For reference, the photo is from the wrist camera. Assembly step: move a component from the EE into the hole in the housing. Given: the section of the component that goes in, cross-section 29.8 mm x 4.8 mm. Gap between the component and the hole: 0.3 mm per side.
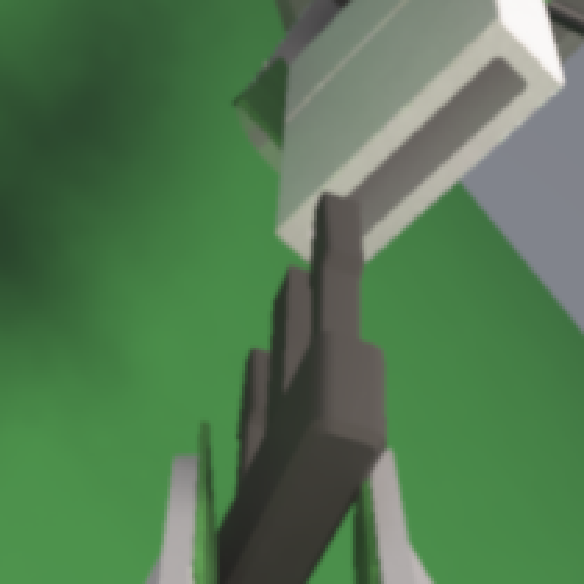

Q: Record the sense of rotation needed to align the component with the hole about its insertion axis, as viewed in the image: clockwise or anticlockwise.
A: clockwise
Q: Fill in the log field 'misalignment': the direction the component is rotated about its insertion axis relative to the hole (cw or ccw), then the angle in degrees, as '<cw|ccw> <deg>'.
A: ccw 23
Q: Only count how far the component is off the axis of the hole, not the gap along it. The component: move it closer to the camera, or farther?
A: Closer
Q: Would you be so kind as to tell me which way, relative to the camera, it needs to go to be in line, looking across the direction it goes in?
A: Toward the camera
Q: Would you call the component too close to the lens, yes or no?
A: No
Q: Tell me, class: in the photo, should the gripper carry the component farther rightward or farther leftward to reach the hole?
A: It should carry it farther rightward.
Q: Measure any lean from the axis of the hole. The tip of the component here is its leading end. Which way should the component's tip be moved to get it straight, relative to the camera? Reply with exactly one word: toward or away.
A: away
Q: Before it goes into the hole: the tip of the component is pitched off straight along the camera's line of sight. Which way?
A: Toward the lens
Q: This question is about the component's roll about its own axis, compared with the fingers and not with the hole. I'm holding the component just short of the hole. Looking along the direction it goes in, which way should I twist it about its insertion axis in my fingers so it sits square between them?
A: Counterclockwise
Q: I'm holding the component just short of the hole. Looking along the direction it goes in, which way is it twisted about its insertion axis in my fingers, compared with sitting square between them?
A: Clockwise
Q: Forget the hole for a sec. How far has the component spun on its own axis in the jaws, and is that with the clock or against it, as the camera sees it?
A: 22 degrees with the clock
